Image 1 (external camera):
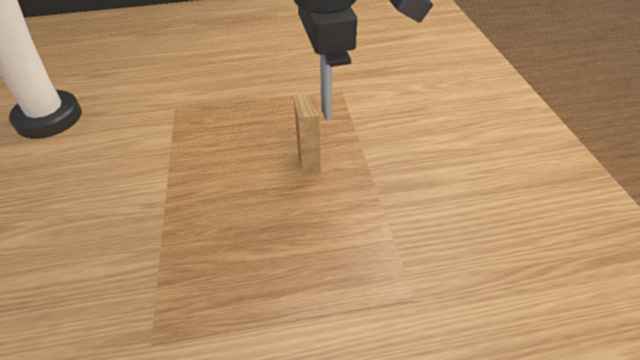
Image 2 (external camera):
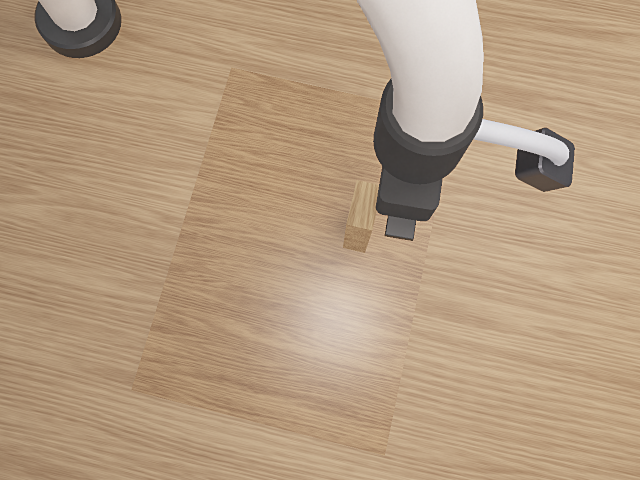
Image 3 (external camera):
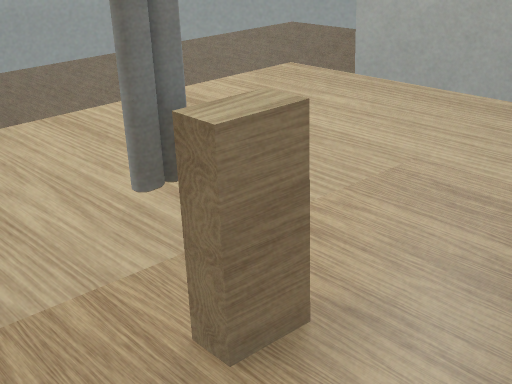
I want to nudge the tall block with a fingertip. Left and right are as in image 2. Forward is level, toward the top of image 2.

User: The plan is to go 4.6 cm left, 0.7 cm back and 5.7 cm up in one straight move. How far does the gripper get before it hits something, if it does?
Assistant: About 1.8 cm
